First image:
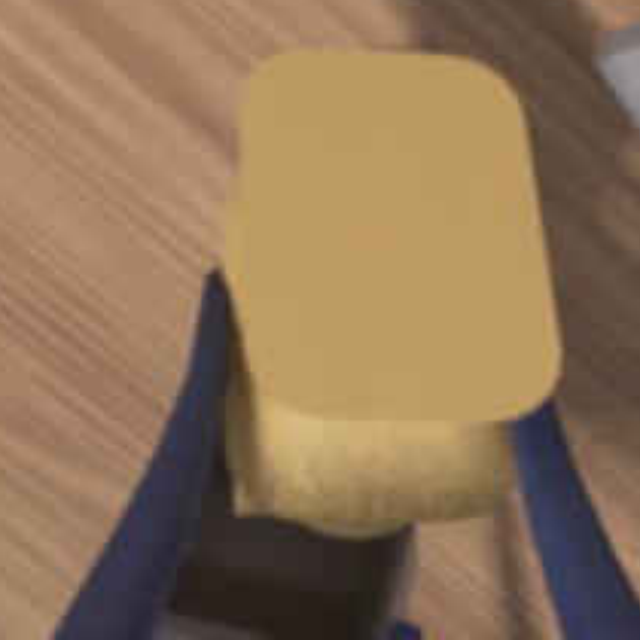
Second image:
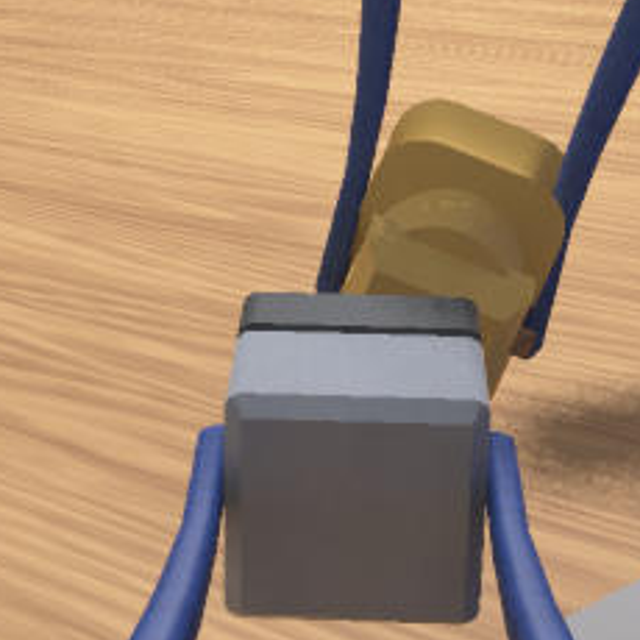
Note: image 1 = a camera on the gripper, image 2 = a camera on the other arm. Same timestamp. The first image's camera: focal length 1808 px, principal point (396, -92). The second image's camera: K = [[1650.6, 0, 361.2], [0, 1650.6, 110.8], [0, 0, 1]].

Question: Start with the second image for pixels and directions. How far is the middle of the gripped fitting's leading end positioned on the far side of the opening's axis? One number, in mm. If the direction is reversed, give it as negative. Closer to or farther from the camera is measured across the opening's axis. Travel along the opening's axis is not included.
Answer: +2.9
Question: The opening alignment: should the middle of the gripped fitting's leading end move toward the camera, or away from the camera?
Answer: Toward
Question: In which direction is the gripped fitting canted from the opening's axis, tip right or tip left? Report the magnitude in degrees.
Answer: Left, 9°
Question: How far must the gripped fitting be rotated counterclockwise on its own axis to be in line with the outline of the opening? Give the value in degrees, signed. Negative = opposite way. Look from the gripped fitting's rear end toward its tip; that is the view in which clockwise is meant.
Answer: -18
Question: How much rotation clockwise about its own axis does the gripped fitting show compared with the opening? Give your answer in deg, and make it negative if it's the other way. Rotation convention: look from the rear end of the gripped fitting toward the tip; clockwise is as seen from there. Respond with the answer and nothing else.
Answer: -18
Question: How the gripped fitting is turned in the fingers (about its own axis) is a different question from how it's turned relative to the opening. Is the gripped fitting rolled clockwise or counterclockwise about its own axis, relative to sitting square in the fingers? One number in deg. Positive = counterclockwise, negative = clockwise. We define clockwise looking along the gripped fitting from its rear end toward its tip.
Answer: +5
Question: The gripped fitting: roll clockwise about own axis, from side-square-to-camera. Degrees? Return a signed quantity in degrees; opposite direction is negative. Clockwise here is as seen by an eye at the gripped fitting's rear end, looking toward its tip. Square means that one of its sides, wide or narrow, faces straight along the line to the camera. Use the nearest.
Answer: -6
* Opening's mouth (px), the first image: (273, 530)
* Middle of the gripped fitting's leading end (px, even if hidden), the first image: (339, 432)
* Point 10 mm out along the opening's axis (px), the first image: (269, 478)
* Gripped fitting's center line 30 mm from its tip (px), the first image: (384, 256)
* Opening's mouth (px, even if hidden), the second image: (358, 399)
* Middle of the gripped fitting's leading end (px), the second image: (414, 352)
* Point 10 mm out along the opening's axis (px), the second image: (359, 356)
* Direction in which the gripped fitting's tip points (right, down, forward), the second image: [-0.17, 0.33, -0.93]
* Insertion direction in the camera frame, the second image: [-0.01, 0.34, -0.94]
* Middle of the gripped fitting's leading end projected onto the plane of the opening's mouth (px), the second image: (417, 422)
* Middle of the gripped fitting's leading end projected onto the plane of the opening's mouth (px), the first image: (342, 521)
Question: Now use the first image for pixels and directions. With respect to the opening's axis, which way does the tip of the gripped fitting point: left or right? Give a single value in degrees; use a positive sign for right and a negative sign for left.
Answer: -8
